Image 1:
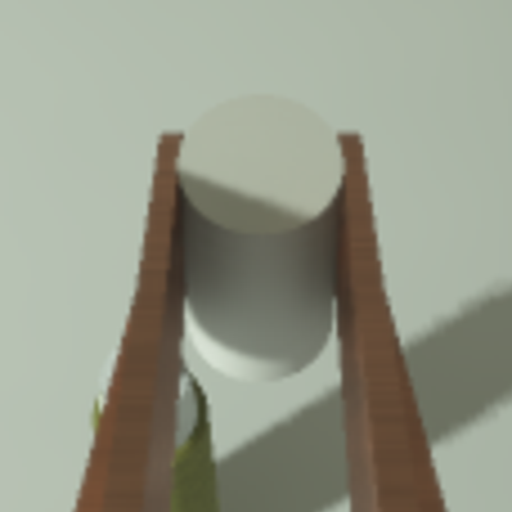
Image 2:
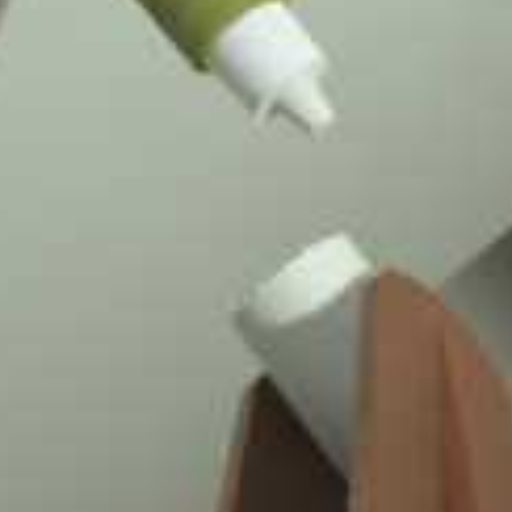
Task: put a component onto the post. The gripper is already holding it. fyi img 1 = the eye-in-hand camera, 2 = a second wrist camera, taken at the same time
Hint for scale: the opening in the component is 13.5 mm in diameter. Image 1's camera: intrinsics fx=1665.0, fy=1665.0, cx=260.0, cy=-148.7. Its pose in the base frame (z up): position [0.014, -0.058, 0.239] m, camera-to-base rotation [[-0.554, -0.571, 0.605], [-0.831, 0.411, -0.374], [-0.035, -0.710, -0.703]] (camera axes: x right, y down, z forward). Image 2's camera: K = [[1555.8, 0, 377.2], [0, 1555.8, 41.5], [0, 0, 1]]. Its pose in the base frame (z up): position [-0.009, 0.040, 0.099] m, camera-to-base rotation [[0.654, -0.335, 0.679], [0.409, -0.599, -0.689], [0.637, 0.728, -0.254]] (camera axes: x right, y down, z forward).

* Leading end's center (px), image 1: (260, 314)
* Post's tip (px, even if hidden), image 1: (139, 353)
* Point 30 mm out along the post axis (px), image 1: (115, 214)
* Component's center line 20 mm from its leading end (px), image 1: (260, 220)
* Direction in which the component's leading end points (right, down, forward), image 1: [0.00, 0.70, 0.72]
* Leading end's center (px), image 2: (287, 278)
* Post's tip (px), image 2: (323, 127)
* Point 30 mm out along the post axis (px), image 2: (488, 323)
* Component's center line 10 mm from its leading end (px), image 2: (338, 345)
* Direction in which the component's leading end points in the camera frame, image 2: [-0.61, -0.75, 0.26]
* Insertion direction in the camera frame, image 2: [-0.64, -0.73, 0.25]
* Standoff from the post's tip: 10.4 mm
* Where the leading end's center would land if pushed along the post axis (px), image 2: (233, 211)
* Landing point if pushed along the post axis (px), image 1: (263, 359)

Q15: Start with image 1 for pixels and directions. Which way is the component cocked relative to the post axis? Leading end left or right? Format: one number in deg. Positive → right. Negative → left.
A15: -2

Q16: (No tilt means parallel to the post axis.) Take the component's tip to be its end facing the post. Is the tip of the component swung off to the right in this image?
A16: No.

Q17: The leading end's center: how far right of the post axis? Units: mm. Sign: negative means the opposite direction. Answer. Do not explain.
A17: 14.6

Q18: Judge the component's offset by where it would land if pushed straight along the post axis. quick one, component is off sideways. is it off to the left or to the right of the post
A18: to the right

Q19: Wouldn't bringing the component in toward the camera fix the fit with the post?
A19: No

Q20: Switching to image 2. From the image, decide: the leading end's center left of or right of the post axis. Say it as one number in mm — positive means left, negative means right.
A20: 14.5
